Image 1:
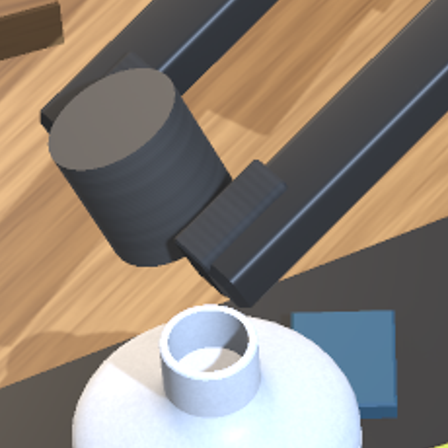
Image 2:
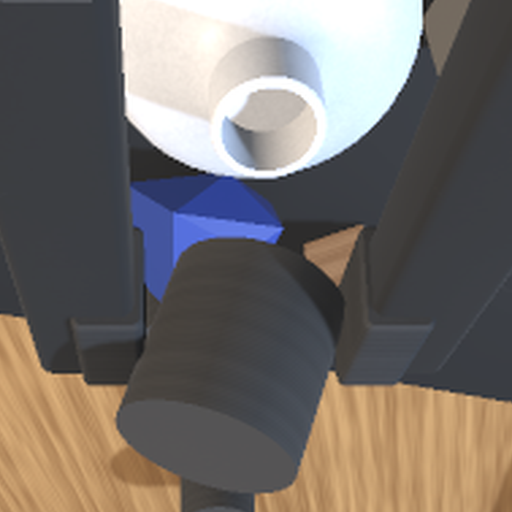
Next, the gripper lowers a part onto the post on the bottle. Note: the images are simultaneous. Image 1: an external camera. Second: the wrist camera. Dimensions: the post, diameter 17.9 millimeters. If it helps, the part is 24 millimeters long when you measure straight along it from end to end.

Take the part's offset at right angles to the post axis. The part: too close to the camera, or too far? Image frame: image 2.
Too far
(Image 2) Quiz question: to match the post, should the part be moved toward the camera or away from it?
Toward it
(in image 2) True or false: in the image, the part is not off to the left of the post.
False
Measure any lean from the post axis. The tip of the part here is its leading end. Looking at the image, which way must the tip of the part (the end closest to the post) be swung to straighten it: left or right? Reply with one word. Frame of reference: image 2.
left
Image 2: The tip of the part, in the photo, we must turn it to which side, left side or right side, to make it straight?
left
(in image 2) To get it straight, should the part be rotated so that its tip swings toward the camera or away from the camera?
Away from the camera
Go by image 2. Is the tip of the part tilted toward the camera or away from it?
toward
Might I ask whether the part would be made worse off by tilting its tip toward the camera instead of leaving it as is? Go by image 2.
Yes
